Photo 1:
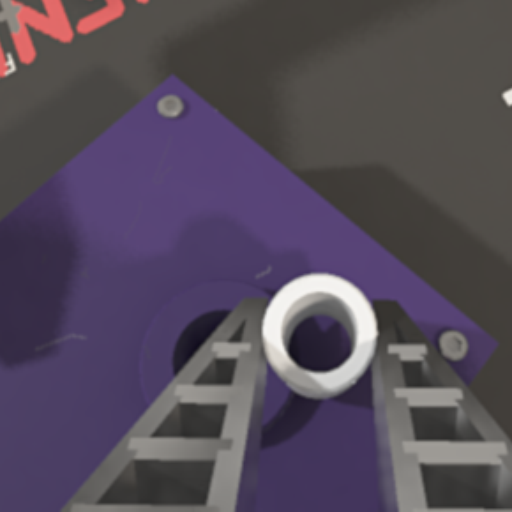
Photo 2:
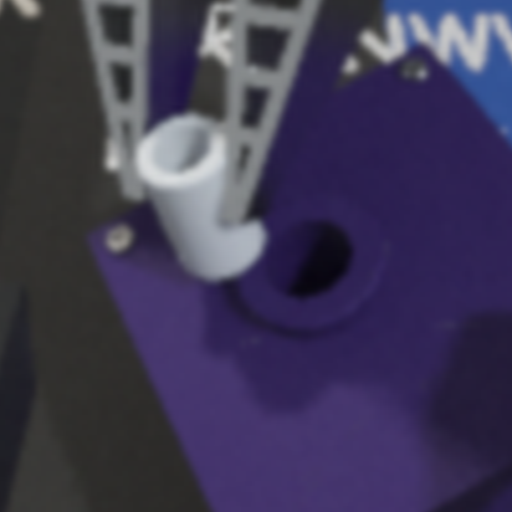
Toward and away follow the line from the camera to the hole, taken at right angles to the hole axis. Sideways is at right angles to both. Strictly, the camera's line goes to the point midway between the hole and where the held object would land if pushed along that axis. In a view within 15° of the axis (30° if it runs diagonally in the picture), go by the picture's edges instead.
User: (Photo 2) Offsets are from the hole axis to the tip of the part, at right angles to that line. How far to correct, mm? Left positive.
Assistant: -11.0 mm

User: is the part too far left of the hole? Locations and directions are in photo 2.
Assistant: yes

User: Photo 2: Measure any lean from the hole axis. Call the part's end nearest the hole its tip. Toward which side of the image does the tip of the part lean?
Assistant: Left

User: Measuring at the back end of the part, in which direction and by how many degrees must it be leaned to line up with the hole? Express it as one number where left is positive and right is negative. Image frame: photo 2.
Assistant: +6°

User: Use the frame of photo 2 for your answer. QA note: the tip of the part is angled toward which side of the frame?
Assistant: Left

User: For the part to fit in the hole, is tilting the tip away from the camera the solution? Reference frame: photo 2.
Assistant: Yes

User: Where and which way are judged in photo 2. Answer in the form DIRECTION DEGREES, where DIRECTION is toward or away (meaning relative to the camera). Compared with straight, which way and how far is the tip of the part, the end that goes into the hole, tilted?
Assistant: toward 3

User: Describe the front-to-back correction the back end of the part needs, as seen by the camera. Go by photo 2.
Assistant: Leaning toward the camera

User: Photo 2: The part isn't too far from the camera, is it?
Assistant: Yes, it is.

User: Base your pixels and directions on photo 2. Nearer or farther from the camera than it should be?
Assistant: farther

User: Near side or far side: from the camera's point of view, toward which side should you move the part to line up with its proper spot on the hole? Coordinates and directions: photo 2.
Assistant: Near side
